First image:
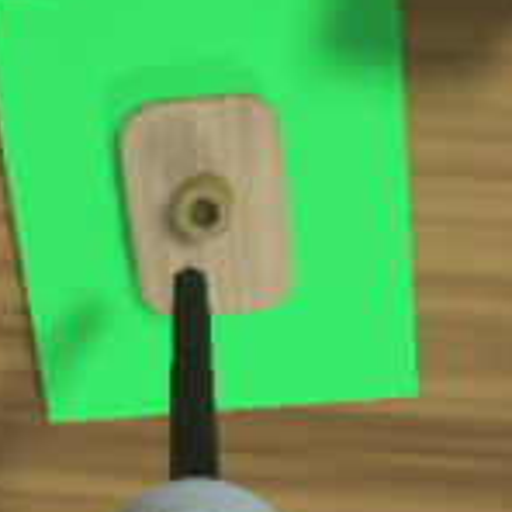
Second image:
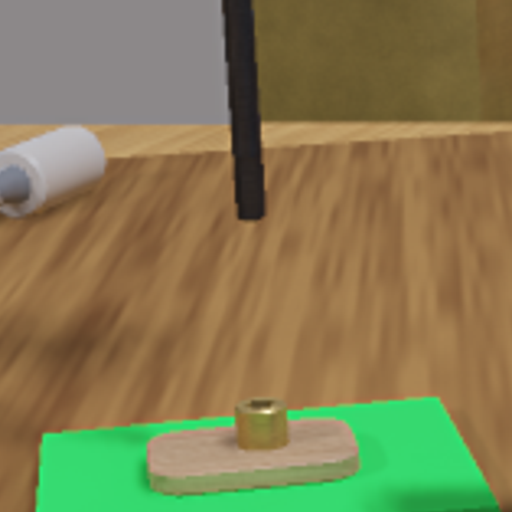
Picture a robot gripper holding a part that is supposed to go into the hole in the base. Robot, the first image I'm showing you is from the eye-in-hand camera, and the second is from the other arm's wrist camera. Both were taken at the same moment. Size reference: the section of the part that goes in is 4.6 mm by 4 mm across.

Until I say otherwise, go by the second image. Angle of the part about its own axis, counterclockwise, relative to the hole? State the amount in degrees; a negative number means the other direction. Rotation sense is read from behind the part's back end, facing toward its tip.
-7
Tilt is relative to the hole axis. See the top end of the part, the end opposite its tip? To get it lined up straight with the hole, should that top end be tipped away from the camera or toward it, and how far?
Away from the camera, 4 degrees.
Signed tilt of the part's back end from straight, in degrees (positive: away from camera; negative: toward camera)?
-4°
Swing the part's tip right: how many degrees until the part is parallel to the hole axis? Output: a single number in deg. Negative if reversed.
1
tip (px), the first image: [189, 282]
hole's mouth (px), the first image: [203, 213]
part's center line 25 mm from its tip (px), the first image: [191, 362]
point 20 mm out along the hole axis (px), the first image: [195, 262]
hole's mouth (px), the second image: [260, 403]
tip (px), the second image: [251, 218]
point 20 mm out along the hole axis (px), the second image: [250, 279]
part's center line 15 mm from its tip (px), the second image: [245, 121]
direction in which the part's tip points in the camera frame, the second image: [0.07, 0.93, 0.37]
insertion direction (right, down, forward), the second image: [0.08, 0.95, 0.30]
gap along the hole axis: 29 mm
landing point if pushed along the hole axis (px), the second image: [266, 403]
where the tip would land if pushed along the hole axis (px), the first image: [202, 207]
